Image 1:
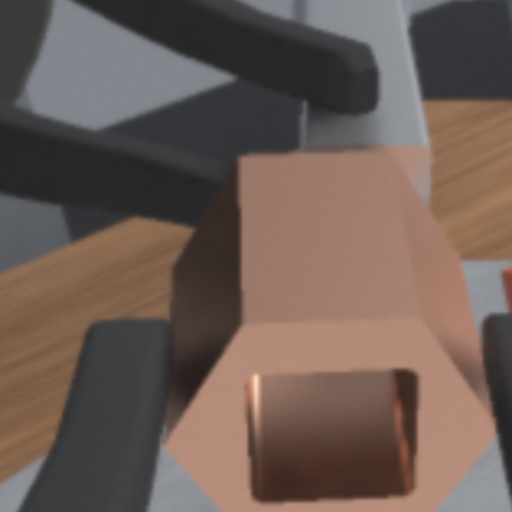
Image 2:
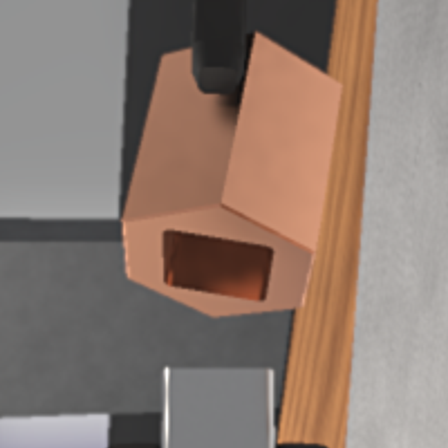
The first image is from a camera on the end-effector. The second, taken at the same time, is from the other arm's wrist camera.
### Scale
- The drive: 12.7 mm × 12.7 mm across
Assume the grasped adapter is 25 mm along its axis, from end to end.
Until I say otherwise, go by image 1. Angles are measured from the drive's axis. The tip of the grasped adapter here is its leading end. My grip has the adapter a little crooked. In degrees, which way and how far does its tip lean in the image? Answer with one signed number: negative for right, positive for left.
3°
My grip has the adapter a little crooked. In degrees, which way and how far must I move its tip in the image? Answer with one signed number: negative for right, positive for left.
-3°
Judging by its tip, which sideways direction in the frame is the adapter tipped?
Left
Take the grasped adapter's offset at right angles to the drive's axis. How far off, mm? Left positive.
5 mm
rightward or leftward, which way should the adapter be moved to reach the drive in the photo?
rightward
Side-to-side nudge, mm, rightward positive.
5 mm
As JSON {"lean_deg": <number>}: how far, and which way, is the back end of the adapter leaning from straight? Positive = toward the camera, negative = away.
{"lean_deg": -10}
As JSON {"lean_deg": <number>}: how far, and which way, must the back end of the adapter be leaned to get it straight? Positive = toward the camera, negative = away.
{"lean_deg": 10}
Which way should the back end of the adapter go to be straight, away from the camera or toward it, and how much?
Toward the camera, 10 degrees.
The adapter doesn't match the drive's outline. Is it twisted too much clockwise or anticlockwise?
anticlockwise
